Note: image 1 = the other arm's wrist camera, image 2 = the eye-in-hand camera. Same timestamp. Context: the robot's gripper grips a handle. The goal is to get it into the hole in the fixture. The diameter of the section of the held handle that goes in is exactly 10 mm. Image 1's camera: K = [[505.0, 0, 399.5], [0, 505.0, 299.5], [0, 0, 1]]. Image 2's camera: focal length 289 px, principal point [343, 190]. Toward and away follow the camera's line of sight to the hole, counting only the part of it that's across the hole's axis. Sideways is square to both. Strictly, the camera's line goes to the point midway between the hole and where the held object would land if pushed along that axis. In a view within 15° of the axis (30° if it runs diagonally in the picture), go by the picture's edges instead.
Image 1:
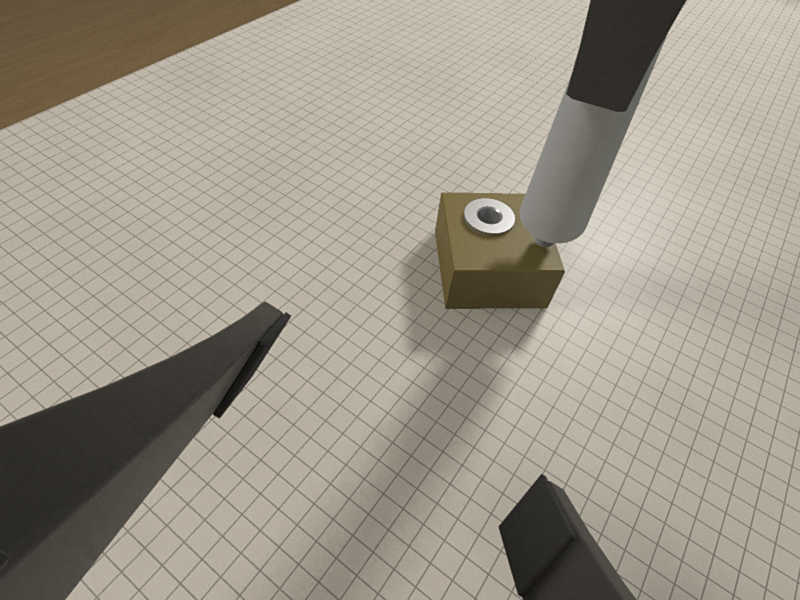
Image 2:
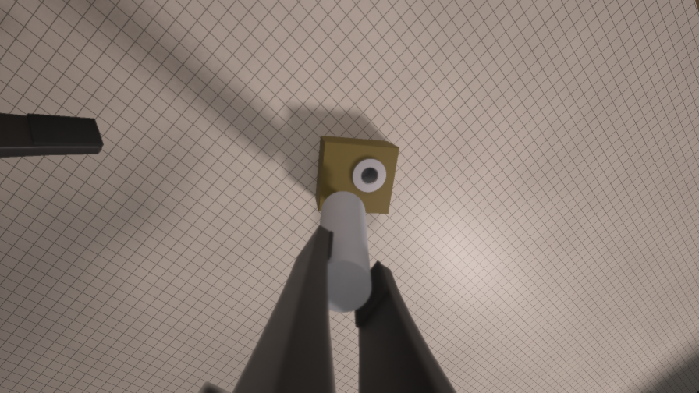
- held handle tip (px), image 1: [544, 238]
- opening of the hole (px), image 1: [489, 215]
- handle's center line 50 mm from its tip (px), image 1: [576, 157]
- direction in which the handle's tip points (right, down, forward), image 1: [0.02, 0.46, 0.89]
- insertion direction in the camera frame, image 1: [-0.06, 0.62, 0.78]
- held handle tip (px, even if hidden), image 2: [343, 205]
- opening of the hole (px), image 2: [369, 175]
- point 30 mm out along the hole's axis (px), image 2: [382, 190]
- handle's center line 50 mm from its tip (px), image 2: [343, 231]
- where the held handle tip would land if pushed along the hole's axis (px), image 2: [342, 205]
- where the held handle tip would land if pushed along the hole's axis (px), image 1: [543, 240]
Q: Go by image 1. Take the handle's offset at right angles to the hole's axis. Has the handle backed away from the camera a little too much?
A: No
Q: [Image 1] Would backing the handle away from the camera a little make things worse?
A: No
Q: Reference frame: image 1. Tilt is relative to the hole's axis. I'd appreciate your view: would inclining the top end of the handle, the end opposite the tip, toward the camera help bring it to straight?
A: No
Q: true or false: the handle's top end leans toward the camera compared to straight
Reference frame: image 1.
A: true
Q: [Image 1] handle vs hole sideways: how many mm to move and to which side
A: 26 mm, left
